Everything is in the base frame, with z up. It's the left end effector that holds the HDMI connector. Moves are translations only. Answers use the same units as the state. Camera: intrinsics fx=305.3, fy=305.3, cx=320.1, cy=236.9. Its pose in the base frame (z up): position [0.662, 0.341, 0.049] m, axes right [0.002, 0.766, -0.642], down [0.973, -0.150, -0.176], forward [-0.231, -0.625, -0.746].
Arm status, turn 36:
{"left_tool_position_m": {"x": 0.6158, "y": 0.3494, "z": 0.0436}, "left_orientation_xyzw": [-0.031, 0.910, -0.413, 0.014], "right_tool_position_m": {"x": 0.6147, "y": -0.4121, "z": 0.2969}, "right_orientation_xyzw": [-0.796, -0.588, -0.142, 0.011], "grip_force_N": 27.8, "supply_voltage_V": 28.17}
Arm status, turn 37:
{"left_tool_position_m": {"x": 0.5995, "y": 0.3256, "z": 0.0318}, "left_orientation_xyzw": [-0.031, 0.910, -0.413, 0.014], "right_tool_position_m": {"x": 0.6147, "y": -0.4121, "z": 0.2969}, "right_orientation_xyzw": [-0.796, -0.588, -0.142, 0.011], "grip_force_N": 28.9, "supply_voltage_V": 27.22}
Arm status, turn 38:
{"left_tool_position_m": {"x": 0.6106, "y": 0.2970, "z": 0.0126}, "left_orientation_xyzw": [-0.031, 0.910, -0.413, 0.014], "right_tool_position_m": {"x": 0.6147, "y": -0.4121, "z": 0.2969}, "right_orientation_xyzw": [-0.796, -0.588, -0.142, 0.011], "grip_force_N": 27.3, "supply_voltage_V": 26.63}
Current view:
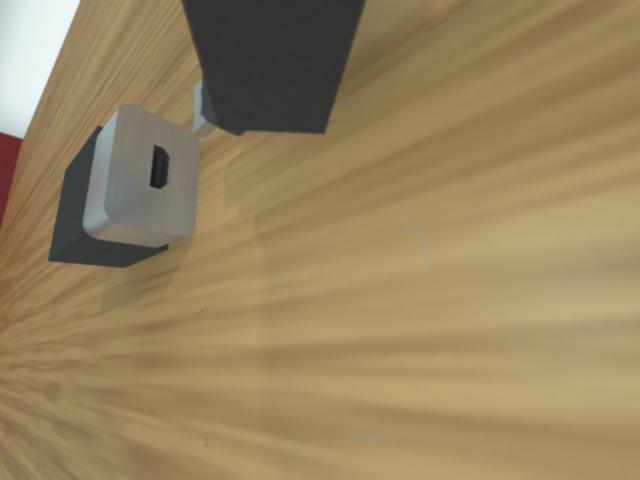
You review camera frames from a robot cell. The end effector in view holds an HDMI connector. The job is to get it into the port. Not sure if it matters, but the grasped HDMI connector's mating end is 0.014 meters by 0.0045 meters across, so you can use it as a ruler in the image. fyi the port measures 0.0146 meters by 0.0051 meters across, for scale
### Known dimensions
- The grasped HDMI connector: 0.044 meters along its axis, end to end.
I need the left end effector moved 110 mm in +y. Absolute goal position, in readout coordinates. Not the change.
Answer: {"x": 0.6106, "y": 0.4070, "z": 0.0126}
